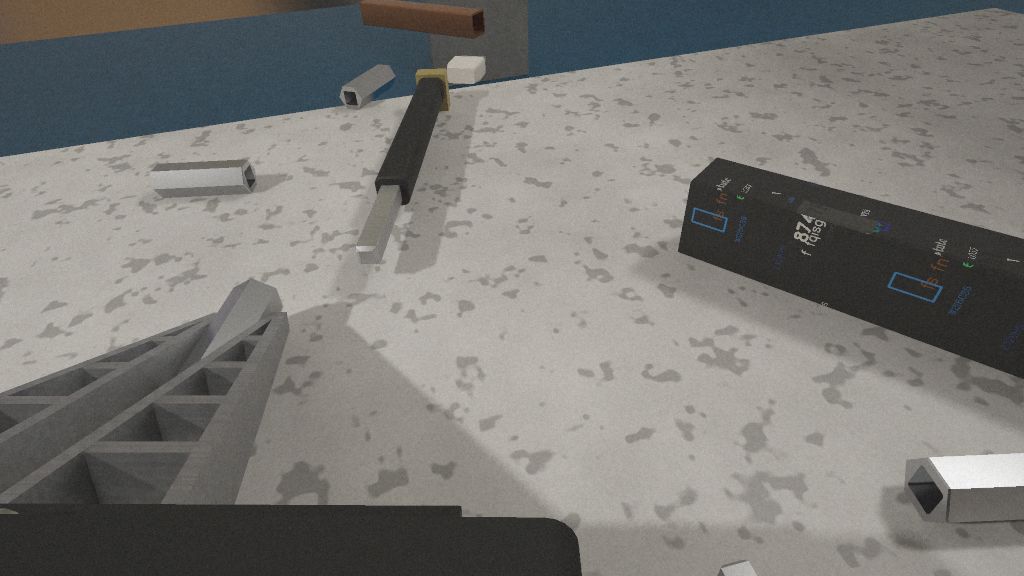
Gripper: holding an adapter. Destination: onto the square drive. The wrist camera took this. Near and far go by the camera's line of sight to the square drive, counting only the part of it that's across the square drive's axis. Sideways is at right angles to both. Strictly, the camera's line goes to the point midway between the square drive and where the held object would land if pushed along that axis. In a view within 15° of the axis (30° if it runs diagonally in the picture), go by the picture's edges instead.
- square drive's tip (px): [367, 257]
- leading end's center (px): [259, 296]
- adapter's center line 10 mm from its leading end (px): [243, 322]
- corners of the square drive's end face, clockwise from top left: [356, 250], [374, 249], [377, 264], [360, 264]
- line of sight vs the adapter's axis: 46.8°
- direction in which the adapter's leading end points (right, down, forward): [0.03, -0.63, 0.77]
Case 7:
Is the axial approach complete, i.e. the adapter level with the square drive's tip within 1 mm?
no
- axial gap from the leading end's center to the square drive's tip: 18.5 mm
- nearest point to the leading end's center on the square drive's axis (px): [351, 299]
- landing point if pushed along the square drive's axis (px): [283, 255]
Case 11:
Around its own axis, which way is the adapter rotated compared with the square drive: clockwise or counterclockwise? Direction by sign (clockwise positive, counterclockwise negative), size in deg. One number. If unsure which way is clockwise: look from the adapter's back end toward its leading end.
-27.6
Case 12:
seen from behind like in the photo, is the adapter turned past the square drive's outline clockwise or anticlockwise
anticlockwise
